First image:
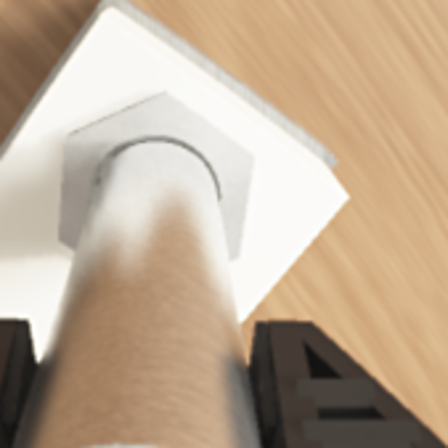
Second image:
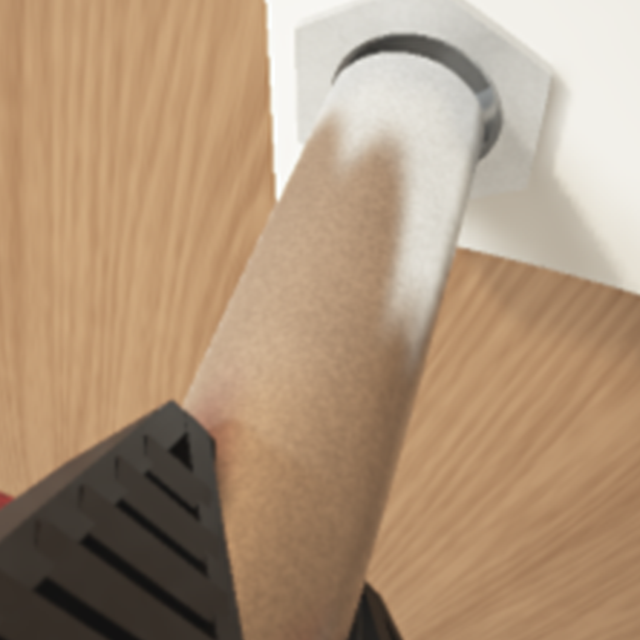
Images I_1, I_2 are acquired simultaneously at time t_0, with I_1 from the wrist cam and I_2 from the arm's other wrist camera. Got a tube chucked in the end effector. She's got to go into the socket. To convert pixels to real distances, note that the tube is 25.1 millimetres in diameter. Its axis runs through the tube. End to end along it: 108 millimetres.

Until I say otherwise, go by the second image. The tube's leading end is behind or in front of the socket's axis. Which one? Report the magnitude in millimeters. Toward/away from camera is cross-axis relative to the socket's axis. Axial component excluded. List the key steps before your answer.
The second image: tip at x=405, y=120, socket at x=415, y=107
The first image: tip at x=156, y=200, socket at x=154, y=199
Let g be the gap along the axis, d the offset away from the second image's camera, and s the offset to the right in the second image
s ≈ -0.9 mm
In the second image it looks 2.4 mm out along the axis: 0.57 g + 0.82 d = 2.4
In the first image it looks 0.2 mm out along the axis: 0.29 g - 0.66 d + 0.69 s = 0.2
Solving: g = 3.7 mm, d = 0.4 mm
Final answer: 0.4 mm behind
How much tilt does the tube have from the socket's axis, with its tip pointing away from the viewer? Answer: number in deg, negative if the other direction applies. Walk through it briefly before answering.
Tip at x=405, y=120
50 mm back along its center line: x=321, y=352
If it were straight, that would be at x=321, y=350
The difference has a component of 1.5 px away from the viewer
At about 5.02 px/mm, that's 1.5 / 5.02 = 0.3 mm
Its back end leans asin(0.3 / 50) = 0° that way
Final answer: 0
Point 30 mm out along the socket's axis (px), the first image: x=151, y=247
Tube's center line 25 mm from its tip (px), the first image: x=153, y=239
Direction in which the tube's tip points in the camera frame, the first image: [0.03, -0.47, 0.88]
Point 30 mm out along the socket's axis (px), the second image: x=374, y=224
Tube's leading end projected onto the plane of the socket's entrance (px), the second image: x=409, y=107
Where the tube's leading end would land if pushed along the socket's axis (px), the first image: x=156, y=195
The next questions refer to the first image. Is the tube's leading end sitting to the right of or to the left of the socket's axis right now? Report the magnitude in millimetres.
0.4 mm right
